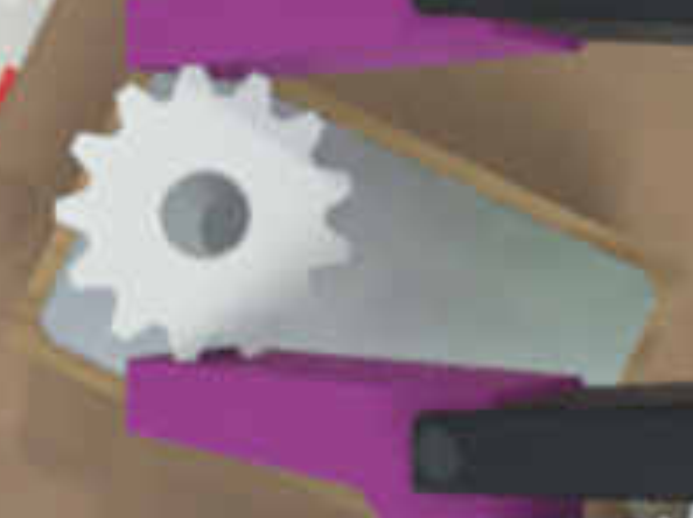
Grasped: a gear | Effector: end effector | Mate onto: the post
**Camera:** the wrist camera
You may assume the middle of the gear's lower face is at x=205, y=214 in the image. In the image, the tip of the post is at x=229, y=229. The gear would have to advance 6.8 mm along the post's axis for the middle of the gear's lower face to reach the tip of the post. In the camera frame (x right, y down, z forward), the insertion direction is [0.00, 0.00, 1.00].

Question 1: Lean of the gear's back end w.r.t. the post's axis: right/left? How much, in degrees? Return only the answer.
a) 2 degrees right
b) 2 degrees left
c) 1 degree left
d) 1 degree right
a
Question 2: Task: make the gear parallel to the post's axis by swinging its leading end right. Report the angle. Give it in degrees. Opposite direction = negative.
+2
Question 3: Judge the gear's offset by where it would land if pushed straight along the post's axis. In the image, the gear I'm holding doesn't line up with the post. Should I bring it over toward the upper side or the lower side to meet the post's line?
lower
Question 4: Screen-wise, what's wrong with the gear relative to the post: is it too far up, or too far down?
It's too far up on the screen.
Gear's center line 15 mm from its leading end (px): x=205, y=214
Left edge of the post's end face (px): x=199, y=229
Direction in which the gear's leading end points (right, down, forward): [-0.04, 0.00, 1.00]
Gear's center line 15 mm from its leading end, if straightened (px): x=200, y=214
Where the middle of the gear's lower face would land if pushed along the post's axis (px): x=206, y=214
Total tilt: 2 degrees
